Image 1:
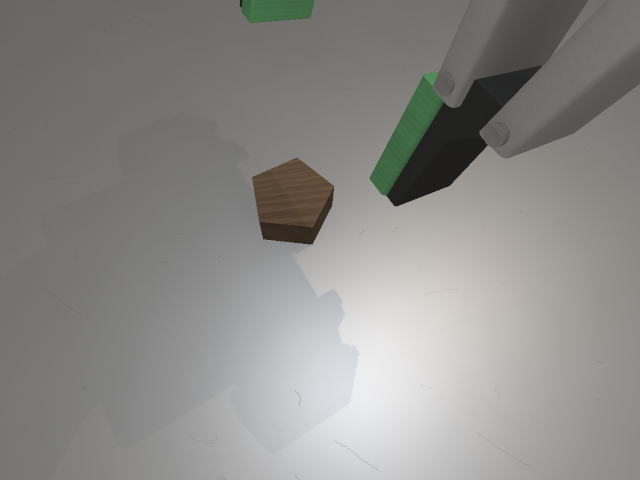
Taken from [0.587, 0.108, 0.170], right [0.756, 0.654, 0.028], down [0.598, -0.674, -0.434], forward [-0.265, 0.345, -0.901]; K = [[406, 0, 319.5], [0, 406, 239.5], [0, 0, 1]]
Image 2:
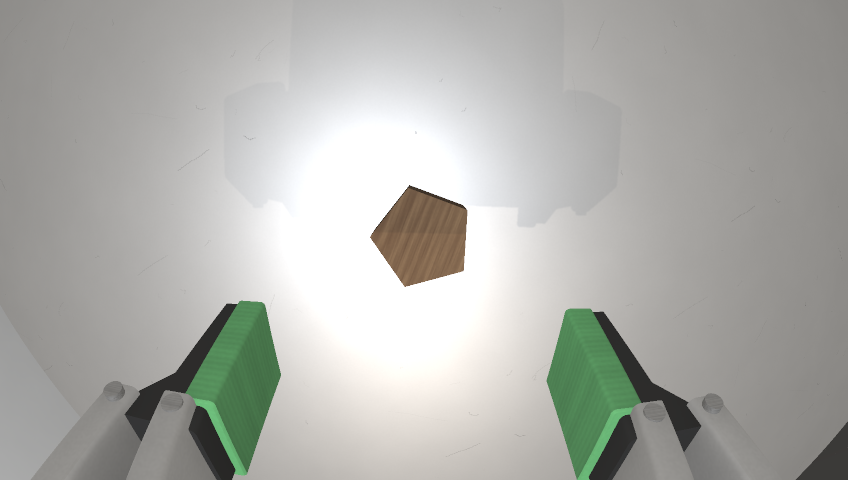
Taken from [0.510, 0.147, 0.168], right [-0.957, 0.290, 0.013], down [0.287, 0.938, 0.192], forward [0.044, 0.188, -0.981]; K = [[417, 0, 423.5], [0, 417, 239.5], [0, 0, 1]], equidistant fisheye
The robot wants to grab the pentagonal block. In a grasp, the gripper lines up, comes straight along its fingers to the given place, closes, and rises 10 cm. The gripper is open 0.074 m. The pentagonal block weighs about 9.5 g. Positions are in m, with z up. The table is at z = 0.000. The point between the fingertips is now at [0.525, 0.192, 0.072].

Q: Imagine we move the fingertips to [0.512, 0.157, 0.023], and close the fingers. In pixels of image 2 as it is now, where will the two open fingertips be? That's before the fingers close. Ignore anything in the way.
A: [316, 184] and [526, 189]

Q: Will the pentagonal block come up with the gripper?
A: No.
